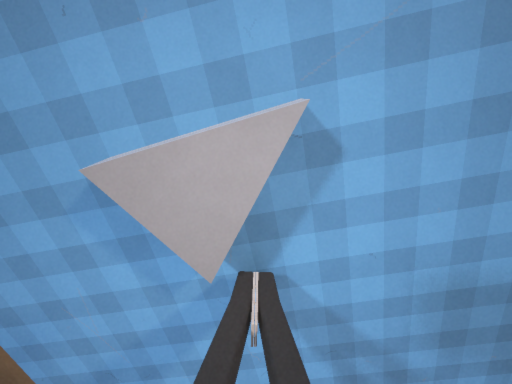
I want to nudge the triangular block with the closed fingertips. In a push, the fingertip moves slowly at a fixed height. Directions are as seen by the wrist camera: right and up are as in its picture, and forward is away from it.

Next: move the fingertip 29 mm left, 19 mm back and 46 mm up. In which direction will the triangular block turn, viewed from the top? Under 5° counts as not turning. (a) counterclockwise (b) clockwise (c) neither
b

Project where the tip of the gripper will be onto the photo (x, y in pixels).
[184, 186]

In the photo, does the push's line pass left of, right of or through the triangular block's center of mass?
Left of it
